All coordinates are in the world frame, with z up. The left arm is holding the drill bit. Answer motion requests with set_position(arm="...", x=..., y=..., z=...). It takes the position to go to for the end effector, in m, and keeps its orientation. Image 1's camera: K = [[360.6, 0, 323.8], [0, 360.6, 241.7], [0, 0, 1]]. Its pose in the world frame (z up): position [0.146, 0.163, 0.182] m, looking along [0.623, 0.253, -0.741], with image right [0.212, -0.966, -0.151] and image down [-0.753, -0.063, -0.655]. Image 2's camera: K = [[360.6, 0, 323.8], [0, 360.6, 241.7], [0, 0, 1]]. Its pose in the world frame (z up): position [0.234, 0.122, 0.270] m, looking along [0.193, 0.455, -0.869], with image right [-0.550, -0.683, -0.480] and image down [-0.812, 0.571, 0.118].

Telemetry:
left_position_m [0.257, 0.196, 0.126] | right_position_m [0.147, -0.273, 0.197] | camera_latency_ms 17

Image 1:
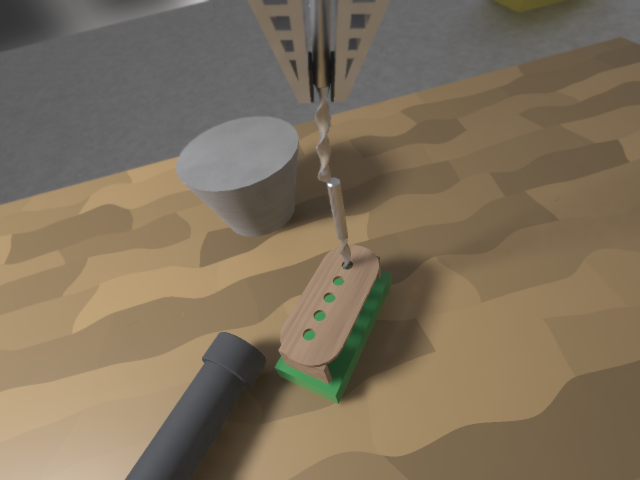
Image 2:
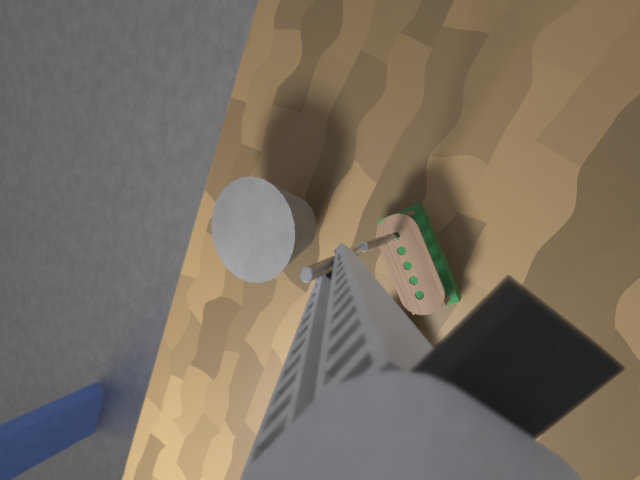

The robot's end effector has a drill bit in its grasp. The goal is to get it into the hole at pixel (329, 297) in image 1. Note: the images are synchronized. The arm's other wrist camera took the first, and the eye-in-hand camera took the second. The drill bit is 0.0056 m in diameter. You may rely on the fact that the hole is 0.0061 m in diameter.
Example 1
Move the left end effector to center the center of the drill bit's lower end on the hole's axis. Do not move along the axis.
set_position(arm="left", x=0.237, y=0.198, z=0.126)
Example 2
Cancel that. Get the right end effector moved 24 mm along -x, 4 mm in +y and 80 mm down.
set_position(arm="right", x=0.123, y=-0.269, z=0.117)
